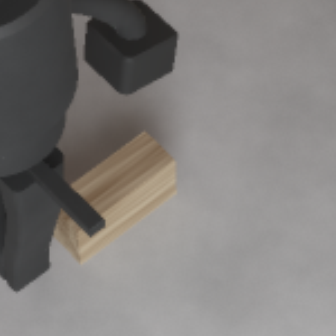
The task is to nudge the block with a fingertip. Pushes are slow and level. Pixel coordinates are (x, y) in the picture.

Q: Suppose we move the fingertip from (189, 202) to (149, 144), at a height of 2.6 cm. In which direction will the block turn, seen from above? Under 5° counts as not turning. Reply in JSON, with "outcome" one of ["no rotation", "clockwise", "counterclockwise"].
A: {"outcome": "counterclockwise"}

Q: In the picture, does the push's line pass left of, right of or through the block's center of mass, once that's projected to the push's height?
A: Right of it

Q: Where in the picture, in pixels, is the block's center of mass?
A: (113, 197)

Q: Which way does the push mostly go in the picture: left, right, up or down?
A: up
